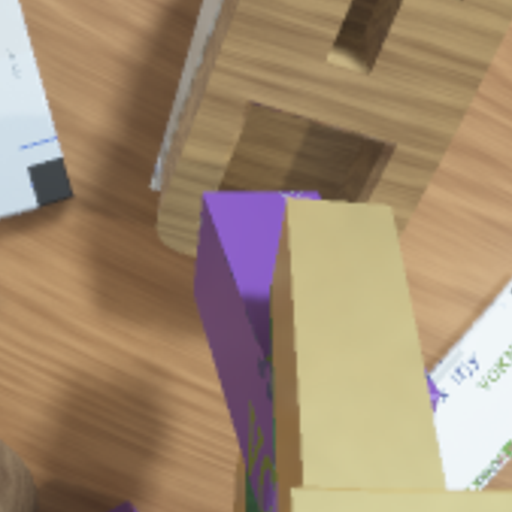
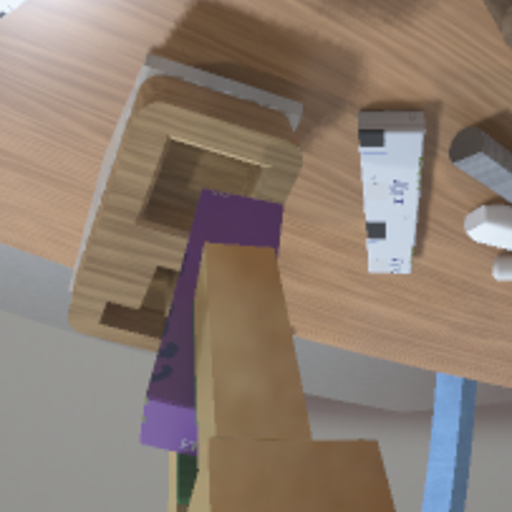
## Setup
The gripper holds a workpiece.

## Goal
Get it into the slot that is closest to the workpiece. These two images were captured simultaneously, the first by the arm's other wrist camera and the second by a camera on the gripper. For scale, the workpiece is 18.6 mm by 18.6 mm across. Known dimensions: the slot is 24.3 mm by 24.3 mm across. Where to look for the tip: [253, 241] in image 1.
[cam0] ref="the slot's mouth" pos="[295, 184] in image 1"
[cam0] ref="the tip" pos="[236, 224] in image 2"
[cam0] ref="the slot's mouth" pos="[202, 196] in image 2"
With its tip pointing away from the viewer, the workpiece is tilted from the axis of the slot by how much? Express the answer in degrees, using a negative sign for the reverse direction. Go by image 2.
-8
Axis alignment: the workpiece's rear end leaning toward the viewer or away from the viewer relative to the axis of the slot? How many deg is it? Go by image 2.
away, 8°
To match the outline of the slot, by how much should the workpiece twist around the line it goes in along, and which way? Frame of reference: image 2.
Clockwise, 12°.
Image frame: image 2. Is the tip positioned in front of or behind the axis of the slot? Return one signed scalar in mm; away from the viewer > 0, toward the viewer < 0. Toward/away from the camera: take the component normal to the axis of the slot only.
-0.4
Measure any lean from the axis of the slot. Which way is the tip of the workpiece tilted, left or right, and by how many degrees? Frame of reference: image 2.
Right, 13 degrees
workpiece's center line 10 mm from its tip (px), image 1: [267, 272]
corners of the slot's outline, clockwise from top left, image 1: [252, 109], [386, 147], [333, 252], [207, 219]
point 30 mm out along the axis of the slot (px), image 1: [304, 300]
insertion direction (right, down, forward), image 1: [0.02, -0.43, 0.90]
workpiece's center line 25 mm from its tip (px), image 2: [220, 307]
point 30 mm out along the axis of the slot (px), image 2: [207, 272]
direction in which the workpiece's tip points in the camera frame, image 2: [0.22, -0.56, 0.80]
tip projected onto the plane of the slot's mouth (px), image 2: [231, 192]
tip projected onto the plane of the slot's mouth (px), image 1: [252, 191]
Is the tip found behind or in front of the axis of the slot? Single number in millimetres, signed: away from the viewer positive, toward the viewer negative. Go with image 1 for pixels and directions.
0.9
